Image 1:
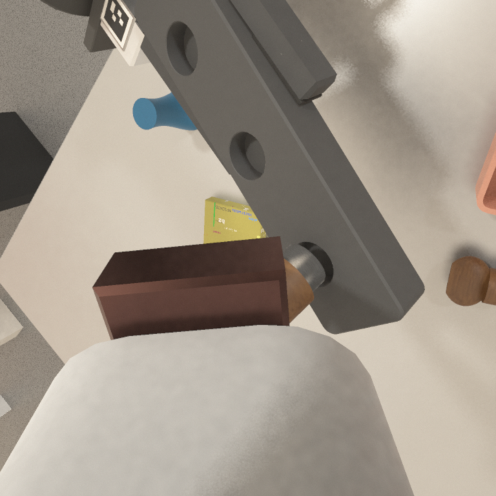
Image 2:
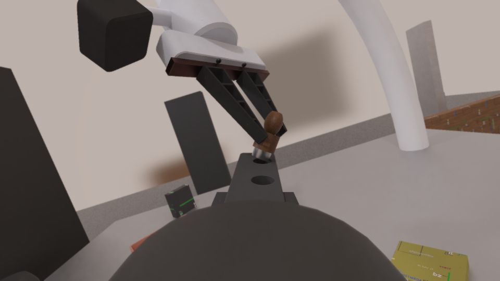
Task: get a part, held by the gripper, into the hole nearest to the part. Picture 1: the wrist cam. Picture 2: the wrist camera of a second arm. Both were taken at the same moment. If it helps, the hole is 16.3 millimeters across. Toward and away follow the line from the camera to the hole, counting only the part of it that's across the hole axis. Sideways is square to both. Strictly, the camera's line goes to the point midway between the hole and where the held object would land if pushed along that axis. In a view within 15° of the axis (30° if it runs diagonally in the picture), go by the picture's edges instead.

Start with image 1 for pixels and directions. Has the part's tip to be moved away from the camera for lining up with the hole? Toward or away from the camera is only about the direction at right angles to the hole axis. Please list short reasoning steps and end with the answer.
Image 1: tip at (307, 262), hole at (311, 264)
Image 2: tip at (260, 158), hole at (262, 160)
Let g be the gap along the axis, d the offset away from image 1's camera, and s the offset downward in image 1
s ≈ -1.5 mm
In image 1 it looks 0.7 mm out along the axis: 0.72 g + 0.7 d + 0.01 s = 0.7
In image 2 it looks -1.9 mm across the axis (right is positive): 0.99 d - 0.16 s = -1.9
Solving: g = 3.1 mm, d = -2.2 mm
Final answer: Yes
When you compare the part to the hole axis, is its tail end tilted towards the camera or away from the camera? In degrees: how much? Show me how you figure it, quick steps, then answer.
If it were straight, the part would be seen about 46° from end-on
It's seen about 68° from end-on
Its tail end leans 68 - 46 = 22° away from the camera, so its tip points towards the camera
Final answer: Away, 22°
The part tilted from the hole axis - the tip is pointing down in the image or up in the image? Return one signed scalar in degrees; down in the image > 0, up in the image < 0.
-6
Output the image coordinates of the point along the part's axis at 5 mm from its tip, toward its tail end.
(296, 272)
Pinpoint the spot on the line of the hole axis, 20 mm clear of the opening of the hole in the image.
(273, 293)
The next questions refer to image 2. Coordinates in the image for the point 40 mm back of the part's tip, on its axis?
(276, 114)
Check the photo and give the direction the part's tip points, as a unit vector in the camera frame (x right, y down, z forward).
[-0.35, 0.94, 0.07]
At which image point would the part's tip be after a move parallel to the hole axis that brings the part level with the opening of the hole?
(260, 161)
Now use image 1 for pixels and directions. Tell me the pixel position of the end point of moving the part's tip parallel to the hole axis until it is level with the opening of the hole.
(312, 258)
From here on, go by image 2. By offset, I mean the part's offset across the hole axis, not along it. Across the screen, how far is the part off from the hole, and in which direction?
1.9 mm to the left
